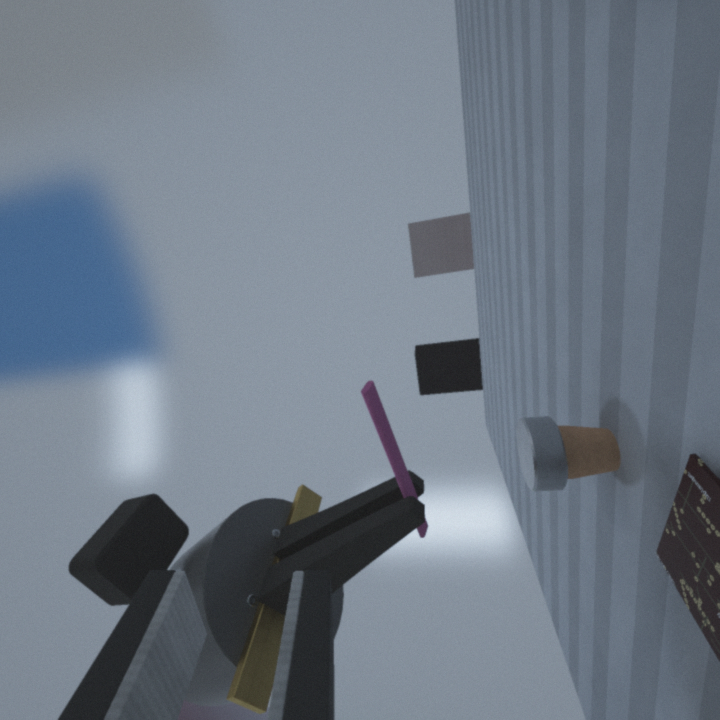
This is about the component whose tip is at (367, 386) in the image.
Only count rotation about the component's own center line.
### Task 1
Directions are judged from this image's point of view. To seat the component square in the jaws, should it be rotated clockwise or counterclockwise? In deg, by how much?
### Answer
18° counterclockwise

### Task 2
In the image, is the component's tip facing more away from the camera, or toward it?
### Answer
toward

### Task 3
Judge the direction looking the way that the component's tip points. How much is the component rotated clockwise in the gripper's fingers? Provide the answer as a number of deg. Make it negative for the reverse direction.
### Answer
-18

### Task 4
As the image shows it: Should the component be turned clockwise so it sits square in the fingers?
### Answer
no
